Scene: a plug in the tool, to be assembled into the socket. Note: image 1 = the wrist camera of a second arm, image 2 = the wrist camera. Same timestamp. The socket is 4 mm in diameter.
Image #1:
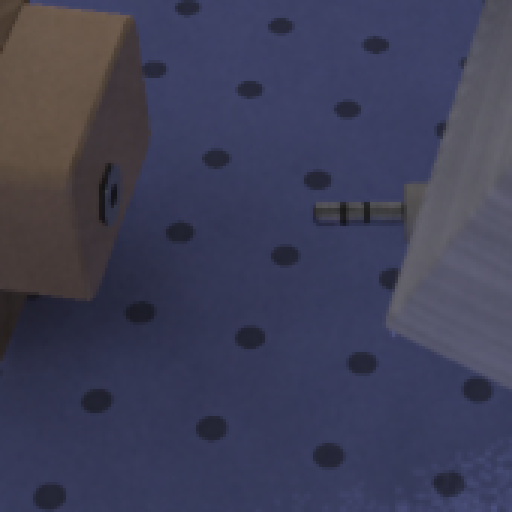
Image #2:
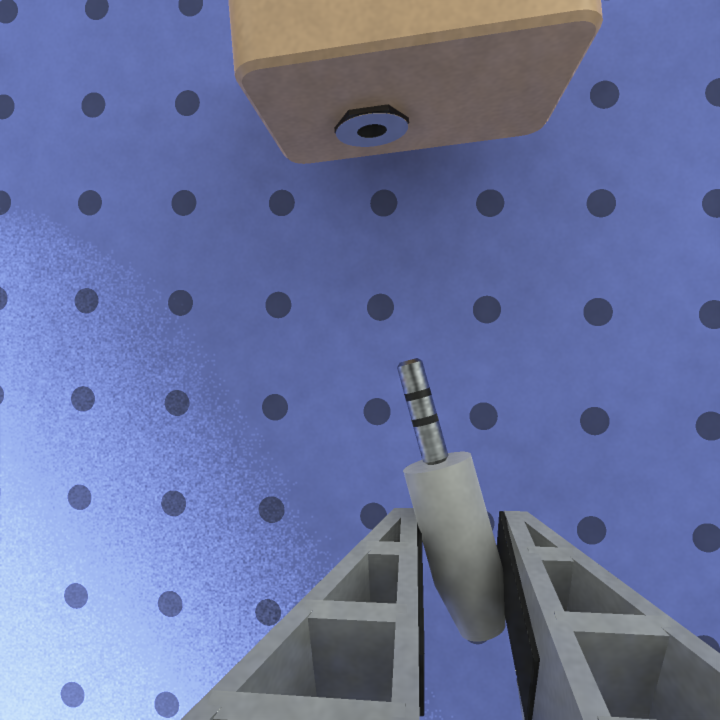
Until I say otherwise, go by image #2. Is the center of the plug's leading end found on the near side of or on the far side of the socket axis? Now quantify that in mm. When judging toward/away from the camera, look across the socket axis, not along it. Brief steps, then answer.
Image #2: leading end at [408, 360], socket at [371, 130]
Image #1: leading end at [313, 213], socket at [113, 195]
Let g be the gap along the axis, d the offset away from image #2's camera, and s the offset to the right in image #2
s ≈ 2.1 mm
In image #2 it looks 28.4 mm out along the axis: 0.91 g + 0.41 d - 0.01 s = 28.4
In image #1 it looks -0.9 mm across the axis (down is positive): 0.71 d - 0.7 s = -0.9
Solving: g = 30.9 mm, d = 0.8 mm
So: 0.8 mm to the far side
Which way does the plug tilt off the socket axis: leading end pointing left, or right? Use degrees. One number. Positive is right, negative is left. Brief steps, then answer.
Leading end at [408, 360]
30 mm back along its center line: [469, 580]
If it were straight, that would be at [428, 585]
The difference has a component of 41.0 px right
At about 7.65 px/mm, that's 41.0 / 7.65 = 5.4 mm
Its back end leans asin(5.4 / 30) = 10° that way, so its leading end points left
So: -10
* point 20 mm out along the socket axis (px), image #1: [241, 211]
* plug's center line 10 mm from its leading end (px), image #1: [378, 213]
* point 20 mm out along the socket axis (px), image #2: [385, 279]
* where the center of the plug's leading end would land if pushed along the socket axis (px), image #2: [387, 131]
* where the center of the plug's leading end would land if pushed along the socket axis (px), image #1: [117, 189]
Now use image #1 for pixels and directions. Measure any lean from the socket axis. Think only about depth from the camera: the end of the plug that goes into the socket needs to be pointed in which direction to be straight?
Away from the camera
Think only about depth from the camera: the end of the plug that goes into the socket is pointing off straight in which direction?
Toward the camera
